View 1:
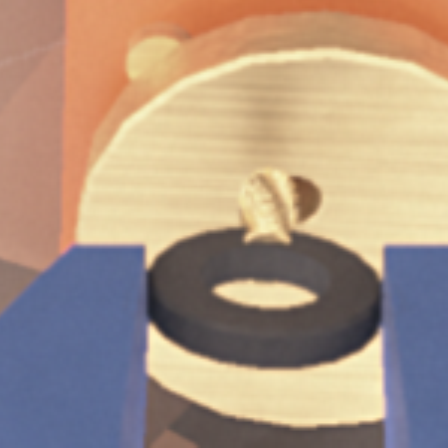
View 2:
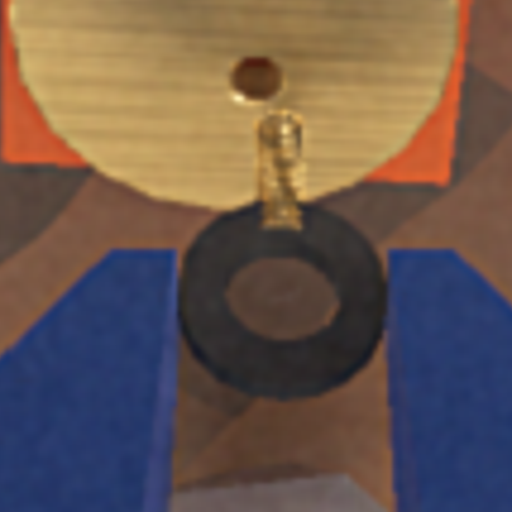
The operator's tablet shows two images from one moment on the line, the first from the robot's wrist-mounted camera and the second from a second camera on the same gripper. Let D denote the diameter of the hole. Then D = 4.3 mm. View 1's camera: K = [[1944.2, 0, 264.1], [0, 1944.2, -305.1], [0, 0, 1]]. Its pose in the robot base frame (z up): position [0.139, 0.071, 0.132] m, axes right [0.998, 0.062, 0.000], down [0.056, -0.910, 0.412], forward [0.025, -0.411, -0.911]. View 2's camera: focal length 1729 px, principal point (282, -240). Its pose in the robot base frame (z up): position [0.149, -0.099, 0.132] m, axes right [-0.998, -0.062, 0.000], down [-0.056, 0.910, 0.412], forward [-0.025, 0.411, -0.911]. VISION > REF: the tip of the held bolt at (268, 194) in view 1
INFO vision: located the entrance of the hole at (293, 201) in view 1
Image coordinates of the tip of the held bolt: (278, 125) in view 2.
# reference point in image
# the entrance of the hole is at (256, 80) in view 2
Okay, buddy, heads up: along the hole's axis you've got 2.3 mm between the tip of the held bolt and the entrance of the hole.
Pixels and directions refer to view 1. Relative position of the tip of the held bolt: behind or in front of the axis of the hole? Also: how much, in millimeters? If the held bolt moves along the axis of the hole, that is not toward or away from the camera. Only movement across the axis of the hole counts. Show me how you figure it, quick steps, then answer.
View 1: tip at (268, 194), hole at (293, 201)
View 2: tip at (278, 125), hole at (256, 80)
Let g be the gap along the axis, d the offset away from view 1's camera, and s the offset to the right in view 1
s ≈ -1.7 mm
In view 1 it looks -0.5 mm out along the axis: 0.63 g + 0.78 d + 0.01 s = -0.5
In view 2 it looks 3.4 mm out along the axis: 0.57 g - 0.82 d + 0.03 s = 3.4
Solving: g = 2.4 mm, d = -2.5 mm
Answer: in front, 2.5 mm
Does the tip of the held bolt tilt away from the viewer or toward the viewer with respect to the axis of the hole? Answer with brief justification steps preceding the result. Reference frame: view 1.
If it were straight, the held bolt would be seen about 39° from end-on
It's seen about 23° from end-on
Its tail end leans 39 - 23 = 16° toward the viewer, so its tip points away from the viewer
Answer: away
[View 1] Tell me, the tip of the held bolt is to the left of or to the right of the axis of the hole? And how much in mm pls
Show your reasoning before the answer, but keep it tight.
Tip at (268, 194), hole at (293, 201)
Gap along the axis ≈ 2.3 mm
Pushed straight in, it lands at (268, 173)
Its miss has a component of 24.1 px to the left
Scale that way ≈ 13.81 px/mm
Offset = 24.1 / 13.81 = 1.7 mm
Answer: left, 1.7 mm
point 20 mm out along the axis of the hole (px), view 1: (297, 406)
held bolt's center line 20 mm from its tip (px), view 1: (263, 328)
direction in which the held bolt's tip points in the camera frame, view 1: [0.02, -0.16, 0.99]
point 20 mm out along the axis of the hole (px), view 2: (252, 250)
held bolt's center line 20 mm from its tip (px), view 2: (283, 356)
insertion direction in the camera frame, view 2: [0.00, -0.41, 0.91]
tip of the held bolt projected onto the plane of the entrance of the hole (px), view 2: (278, 107)
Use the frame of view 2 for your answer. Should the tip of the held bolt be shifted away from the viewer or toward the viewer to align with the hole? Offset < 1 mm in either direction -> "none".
toward
